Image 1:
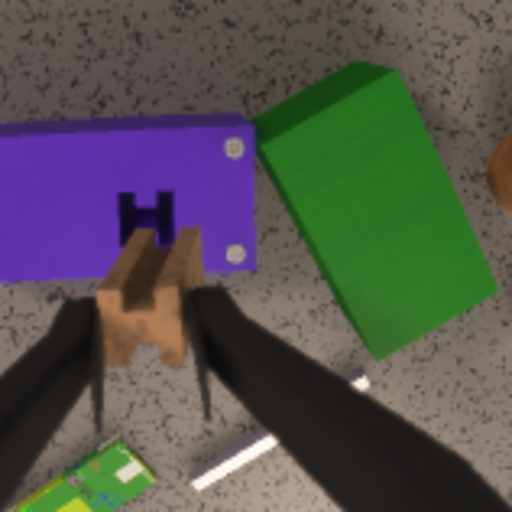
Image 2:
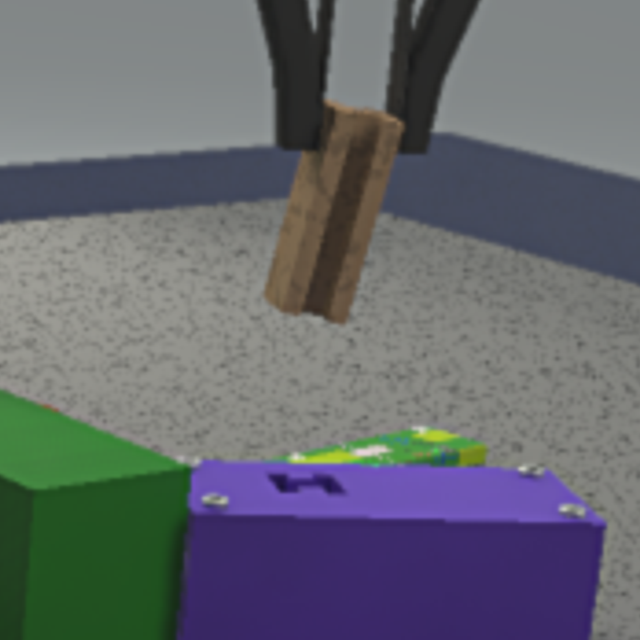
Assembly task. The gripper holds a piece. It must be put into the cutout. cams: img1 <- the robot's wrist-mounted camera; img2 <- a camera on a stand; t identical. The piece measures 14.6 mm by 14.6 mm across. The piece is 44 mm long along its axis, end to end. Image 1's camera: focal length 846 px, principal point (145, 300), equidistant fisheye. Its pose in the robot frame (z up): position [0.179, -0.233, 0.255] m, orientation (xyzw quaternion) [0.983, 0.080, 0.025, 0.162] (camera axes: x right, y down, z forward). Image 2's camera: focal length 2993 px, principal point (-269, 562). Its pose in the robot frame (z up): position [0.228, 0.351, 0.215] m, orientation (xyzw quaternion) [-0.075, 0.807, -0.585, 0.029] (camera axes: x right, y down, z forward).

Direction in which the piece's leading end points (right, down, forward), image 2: [-0.21, 0.93, 0.30]
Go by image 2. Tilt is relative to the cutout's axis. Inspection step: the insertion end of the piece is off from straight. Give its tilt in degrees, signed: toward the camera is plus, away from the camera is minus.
3°
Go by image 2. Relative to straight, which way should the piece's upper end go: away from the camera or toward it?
Its upper end should go toward the camera.
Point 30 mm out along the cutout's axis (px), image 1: (149, 248)
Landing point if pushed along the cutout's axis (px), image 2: (285, 482)
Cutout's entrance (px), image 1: (146, 219)
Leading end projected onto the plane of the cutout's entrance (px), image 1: (163, 219)
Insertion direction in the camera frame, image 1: [-0.02, -0.32, 0.95]
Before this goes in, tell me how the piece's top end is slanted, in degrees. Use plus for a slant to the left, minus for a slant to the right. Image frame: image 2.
-10°
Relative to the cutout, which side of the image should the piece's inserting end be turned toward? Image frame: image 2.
Right
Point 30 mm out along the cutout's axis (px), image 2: (321, 348)
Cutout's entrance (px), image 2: (307, 483)
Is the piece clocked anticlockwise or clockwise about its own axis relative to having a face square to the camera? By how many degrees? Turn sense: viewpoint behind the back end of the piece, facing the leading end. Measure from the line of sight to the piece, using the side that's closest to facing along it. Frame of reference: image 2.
Anticlockwise, 19 degrees
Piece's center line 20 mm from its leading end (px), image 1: (158, 286)
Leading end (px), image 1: (170, 258)
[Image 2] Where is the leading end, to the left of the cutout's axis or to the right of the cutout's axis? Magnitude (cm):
Left, 0.45 cm
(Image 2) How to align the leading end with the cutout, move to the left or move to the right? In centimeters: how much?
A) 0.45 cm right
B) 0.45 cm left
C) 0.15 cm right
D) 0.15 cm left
A
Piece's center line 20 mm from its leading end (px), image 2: (329, 220)
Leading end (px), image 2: (303, 311)
